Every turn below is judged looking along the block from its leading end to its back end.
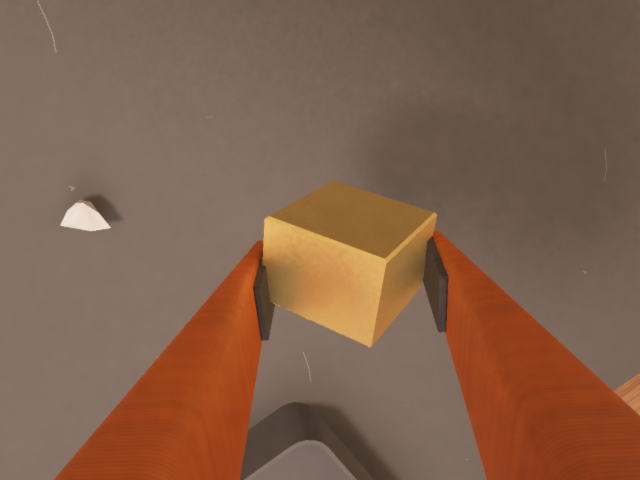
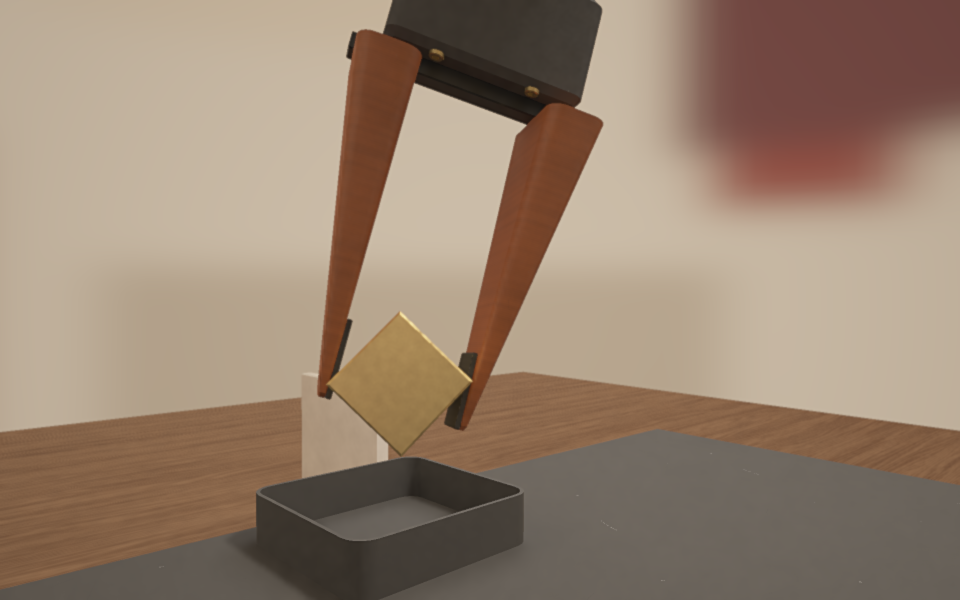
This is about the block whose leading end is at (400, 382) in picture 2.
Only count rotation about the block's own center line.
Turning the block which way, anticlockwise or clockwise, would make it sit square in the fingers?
Anticlockwise
